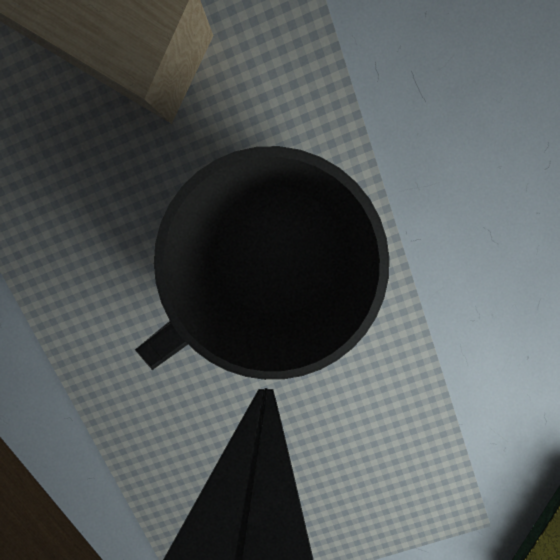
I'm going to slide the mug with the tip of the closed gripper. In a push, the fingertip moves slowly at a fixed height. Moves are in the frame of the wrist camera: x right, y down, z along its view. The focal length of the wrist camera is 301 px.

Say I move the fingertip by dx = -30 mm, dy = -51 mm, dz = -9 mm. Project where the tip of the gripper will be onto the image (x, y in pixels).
[200, 294]

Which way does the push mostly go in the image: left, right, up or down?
up

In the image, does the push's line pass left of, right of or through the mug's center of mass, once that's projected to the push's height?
Left of it

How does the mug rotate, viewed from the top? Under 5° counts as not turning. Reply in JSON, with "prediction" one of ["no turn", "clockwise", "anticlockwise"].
{"prediction": "clockwise"}

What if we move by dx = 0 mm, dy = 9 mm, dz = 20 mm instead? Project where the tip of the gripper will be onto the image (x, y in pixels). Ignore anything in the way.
[267, 400]

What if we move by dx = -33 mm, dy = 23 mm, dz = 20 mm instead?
[208, 424]

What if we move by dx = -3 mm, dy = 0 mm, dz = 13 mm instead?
[261, 388]

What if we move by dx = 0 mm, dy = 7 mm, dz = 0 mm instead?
[266, 411]
